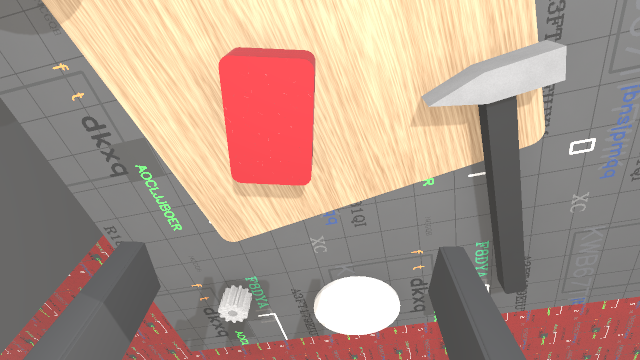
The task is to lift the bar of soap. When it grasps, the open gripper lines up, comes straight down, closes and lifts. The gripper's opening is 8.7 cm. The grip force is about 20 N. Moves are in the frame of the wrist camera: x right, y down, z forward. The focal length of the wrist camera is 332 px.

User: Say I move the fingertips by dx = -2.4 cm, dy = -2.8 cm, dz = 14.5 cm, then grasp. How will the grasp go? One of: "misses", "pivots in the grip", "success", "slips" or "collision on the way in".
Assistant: success

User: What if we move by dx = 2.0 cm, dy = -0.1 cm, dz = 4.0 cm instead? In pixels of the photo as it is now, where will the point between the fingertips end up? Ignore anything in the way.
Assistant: (346, 240)

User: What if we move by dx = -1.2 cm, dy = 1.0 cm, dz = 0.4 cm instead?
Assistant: (254, 294)

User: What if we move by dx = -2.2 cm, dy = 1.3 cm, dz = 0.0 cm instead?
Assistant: (222, 308)

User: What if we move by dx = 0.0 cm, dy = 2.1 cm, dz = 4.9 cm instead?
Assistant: (301, 286)

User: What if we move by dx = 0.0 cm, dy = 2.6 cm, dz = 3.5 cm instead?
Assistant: (299, 307)

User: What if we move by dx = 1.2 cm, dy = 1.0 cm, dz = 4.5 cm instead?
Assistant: (328, 263)

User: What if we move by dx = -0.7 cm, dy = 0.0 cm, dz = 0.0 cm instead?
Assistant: (271, 267)

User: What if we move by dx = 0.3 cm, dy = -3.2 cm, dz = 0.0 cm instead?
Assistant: (303, 165)
